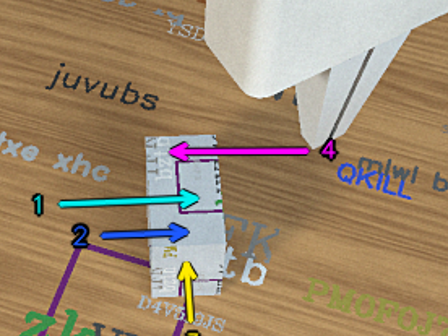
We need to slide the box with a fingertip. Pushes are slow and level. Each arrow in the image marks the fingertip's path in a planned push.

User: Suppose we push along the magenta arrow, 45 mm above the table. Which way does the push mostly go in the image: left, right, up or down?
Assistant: left

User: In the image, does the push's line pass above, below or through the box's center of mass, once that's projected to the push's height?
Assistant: Above it

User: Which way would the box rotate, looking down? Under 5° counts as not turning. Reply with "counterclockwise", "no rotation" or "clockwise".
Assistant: counterclockwise
